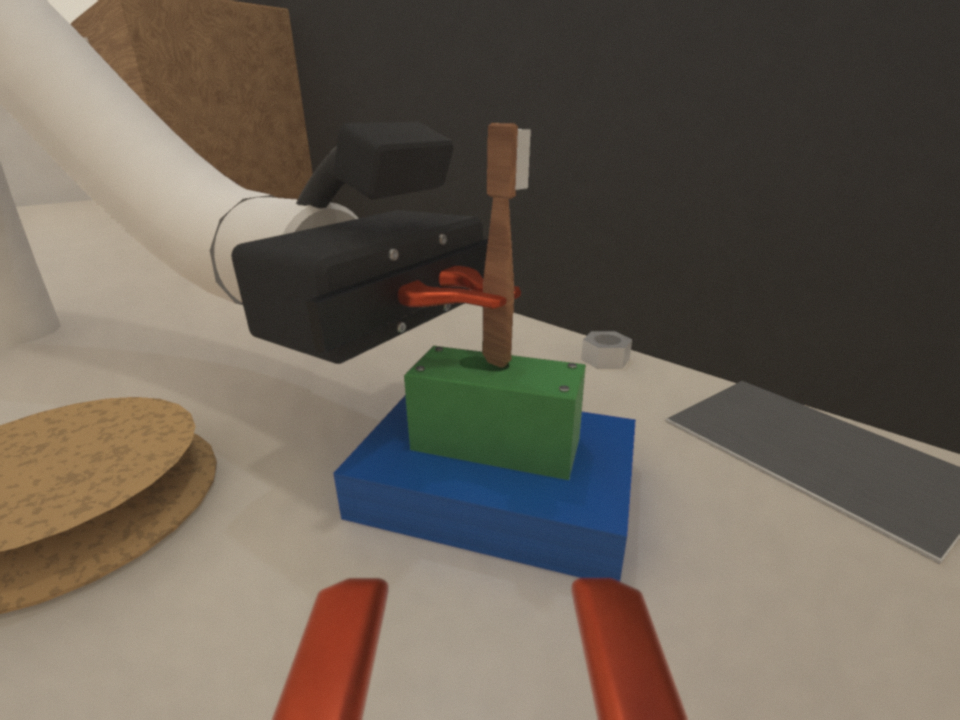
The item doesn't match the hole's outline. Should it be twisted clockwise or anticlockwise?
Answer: anticlockwise
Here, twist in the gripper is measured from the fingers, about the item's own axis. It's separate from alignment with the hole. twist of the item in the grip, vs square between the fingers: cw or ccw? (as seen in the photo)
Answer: cw
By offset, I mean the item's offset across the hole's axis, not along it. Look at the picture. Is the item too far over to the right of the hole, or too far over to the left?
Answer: right
